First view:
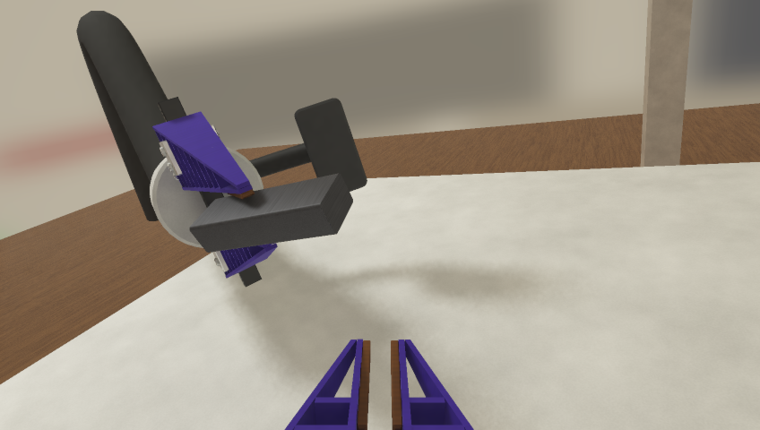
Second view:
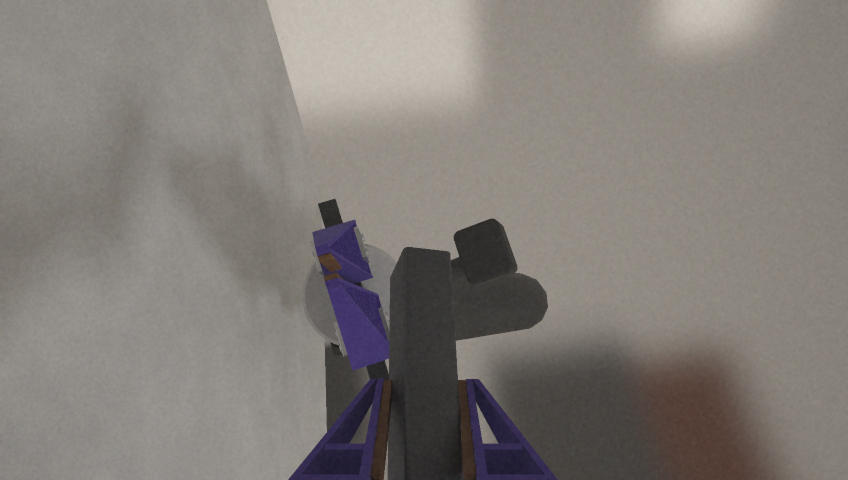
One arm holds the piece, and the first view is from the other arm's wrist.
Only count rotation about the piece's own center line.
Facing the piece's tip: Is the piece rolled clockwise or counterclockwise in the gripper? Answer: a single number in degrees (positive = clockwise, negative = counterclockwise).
-15.2

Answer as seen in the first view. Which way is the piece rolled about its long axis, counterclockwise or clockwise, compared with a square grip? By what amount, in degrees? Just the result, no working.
Counterclockwise, 15.2 degrees

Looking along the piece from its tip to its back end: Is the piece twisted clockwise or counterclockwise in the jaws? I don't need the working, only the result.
Counterclockwise

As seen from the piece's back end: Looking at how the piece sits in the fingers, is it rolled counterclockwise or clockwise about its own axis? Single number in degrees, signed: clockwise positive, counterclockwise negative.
15.2

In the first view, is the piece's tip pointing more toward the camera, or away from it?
Toward
